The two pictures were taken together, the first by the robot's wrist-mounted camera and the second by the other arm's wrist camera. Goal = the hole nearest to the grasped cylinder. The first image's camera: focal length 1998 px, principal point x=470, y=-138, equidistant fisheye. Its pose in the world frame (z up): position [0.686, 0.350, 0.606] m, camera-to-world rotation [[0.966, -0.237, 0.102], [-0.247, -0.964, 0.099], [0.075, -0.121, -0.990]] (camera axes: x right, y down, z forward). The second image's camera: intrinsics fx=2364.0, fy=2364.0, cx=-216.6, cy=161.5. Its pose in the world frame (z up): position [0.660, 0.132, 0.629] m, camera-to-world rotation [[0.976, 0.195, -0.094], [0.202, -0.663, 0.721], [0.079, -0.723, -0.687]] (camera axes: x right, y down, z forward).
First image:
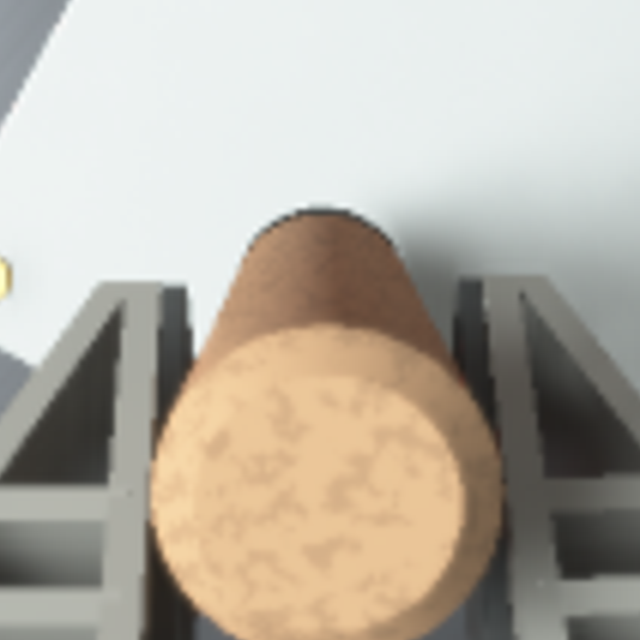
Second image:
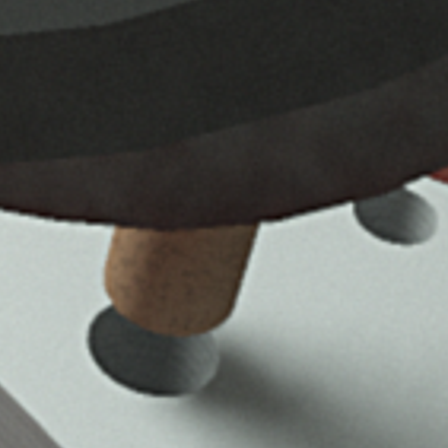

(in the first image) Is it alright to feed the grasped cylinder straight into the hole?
Yes. It's lined up and straight, so slide it straight in.
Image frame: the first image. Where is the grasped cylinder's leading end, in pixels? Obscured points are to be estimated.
x=322, y=301
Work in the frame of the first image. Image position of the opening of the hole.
x=321, y=291
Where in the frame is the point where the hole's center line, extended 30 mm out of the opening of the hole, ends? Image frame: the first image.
x=322, y=327
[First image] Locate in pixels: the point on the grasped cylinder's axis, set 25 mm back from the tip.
x=323, y=334
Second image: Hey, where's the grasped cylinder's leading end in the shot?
x=166, y=297
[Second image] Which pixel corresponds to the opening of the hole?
x=152, y=346
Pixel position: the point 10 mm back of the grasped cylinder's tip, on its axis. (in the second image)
x=183, y=238
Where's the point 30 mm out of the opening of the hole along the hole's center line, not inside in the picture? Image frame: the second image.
x=202, y=168
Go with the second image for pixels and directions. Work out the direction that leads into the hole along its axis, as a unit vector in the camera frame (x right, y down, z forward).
[-0.08, 0.72, 0.69]
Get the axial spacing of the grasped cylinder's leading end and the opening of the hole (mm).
8.8
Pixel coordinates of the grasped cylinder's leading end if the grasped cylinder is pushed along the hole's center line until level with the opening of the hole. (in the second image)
x=152, y=346
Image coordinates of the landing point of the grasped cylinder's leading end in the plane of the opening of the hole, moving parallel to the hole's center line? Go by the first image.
x=322, y=292
